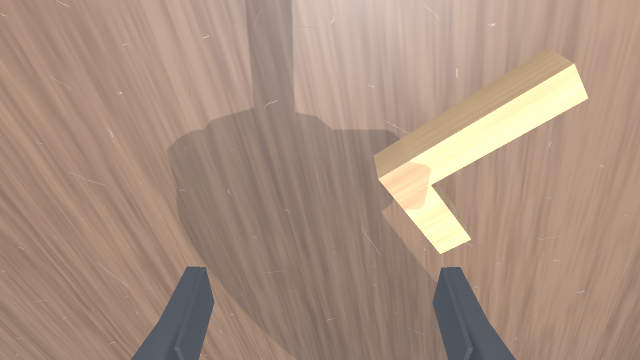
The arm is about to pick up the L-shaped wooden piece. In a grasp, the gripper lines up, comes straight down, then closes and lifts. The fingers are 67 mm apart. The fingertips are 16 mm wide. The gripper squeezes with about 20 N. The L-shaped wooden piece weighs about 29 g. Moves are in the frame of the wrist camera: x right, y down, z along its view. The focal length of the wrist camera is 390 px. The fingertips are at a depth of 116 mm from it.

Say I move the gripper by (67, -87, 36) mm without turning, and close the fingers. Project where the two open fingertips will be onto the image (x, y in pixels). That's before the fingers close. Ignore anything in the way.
(409, 38) and (581, 37)

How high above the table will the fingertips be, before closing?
12 mm

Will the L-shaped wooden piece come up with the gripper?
No

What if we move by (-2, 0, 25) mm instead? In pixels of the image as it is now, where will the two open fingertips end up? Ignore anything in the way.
(223, 266) and (408, 266)
